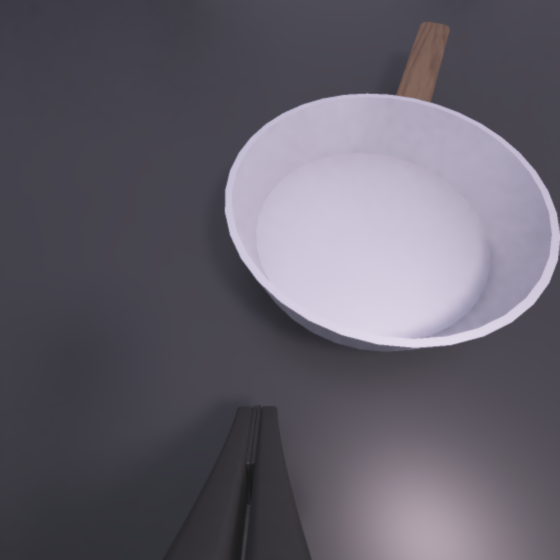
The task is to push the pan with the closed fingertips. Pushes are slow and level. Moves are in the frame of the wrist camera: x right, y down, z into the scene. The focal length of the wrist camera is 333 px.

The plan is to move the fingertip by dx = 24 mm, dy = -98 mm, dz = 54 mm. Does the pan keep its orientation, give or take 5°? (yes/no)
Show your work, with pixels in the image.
The push goes from (258, 421) to (307, 203).
In the image, it goes mostly up.
The center of mass is at (376, 213). Projected to the push's height, it's at (381, 200).
The push's line passes left of the center of mass.
Pushing up, left of the center of mass, turns it clockwise.
Answer: no

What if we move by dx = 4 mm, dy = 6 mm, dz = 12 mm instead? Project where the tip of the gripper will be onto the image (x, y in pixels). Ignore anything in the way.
(268, 423)

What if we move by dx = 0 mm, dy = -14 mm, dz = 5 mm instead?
(258, 382)
